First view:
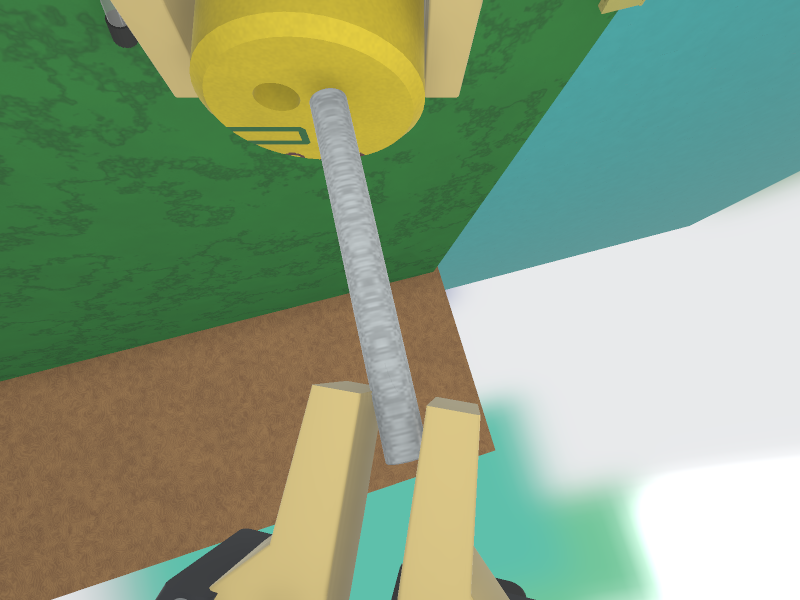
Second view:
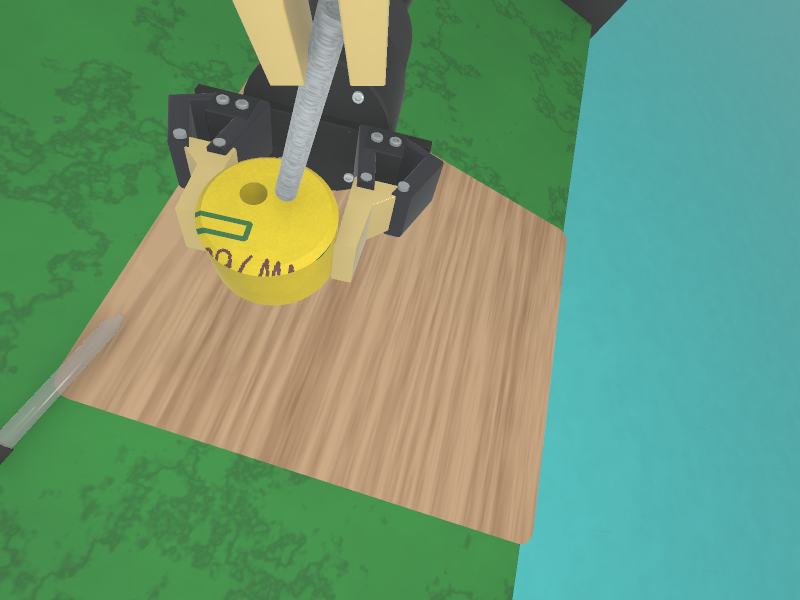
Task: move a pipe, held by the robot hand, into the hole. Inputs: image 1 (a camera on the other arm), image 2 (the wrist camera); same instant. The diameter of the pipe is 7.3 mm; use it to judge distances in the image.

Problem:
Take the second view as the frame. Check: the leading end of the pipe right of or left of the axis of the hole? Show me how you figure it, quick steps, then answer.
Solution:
Tip at (285, 192), hole at (253, 193)
Gap along the axis ≈ 2.1 mm
Pushed straight in, it lands at (286, 195)
Its miss has a component of 31.8 px right
Scale that way ≈ 3.01 px/mm
Offset = 31.8 / 3.01 = 10.6 mm
Final answer: Right
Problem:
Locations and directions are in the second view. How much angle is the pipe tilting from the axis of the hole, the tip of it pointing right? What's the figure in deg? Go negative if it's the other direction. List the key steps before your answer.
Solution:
Tip at (285, 192)
50 mm back along its center line: (317, 76)
If it were straight, that would be at (267, 66)
The difference has a component of 46.9 px right
At about 4.23 px/mm, that's 46.9 / 4.23 = 11.1 mm
Its back end leans asin(11.1 / 50) = 13° that way, so its tip points left
Final answer: -13
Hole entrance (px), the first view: (276, 97)
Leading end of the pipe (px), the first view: (328, 101)
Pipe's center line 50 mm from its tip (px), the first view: (383, 352)
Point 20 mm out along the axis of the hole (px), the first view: (272, 192)
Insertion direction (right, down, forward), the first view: [0.00, -0.99, 0.16]
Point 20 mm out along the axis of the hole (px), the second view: (243, 154)
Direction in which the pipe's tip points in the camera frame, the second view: [-0.37, 0.35, 0.86]
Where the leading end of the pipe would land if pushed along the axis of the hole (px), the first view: (328, 91)
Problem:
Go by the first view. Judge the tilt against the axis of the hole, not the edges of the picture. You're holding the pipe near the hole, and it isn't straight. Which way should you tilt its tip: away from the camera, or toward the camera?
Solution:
toward
